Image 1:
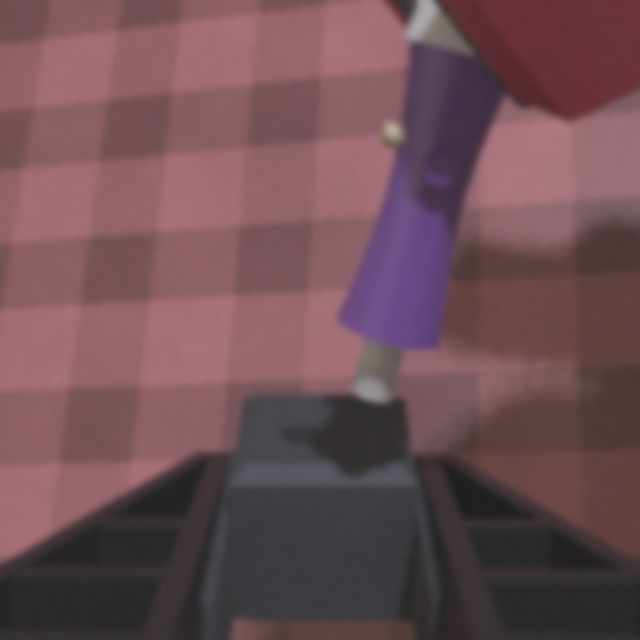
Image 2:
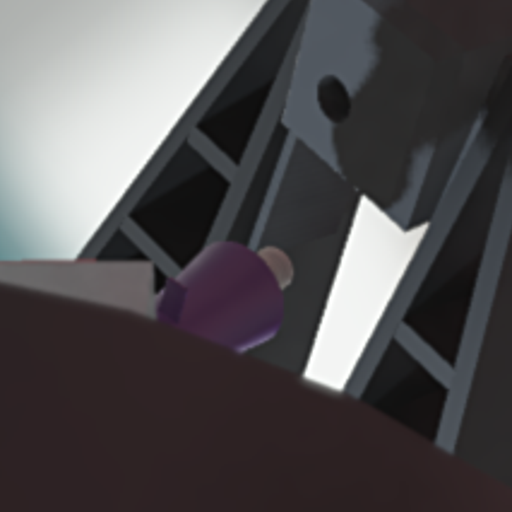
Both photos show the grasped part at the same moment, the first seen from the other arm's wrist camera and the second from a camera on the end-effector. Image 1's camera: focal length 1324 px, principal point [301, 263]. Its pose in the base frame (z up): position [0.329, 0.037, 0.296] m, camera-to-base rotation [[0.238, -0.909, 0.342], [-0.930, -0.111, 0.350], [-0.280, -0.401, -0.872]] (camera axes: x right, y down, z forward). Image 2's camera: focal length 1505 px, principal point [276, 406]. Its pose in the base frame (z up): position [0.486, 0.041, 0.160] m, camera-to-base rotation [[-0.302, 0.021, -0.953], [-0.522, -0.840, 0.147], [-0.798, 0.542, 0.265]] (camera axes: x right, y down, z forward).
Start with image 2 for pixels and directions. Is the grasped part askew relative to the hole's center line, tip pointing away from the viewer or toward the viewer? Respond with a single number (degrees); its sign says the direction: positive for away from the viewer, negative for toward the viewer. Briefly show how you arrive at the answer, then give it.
Tip at [275, 266]
10 mm back along its center line: [209, 312]
If it were straight, that would be at [186, 305]
The difference has a component of 15.2 px toward the viewer
At about 6.42 px/mm, that's 15.2 / 6.42 = 2.4 mm
Its tail end leans asin(2.4 / 10) = 14° that way, so its tip points away from the viewer
Final answer: 14
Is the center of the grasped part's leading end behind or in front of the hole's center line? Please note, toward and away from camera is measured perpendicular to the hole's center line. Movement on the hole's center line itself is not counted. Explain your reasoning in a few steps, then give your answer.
Image 2: tip at [275, 266], hole at [333, 99]
Image 1: tip at [371, 394], hole at [302, 434]
Let g be the gap along the axis, d the offset away from image 2's camera, and s the offset downward in image 2
s ≈ 11.7 mm
In image 2 it looks 9.4 mm out along the axis: 0.77 g + 0.64 d - 0.04 s = 9.4
In image 1 it looks 3.5 mm out along the axis: 0.9 g - 0.33 d - 0.28 s = 3.5
Solving: g = 9.1 mm, d = 4.4 mm
Final answer: behind
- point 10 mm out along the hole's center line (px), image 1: [302, 338]
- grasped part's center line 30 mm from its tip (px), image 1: [463, 58]
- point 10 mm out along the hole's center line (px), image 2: [246, 130]
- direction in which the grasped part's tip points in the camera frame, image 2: [0.55, -0.44, 0.71]
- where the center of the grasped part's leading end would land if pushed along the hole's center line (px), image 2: [350, 234]
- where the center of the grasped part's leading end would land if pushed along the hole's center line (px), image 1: [369, 487]
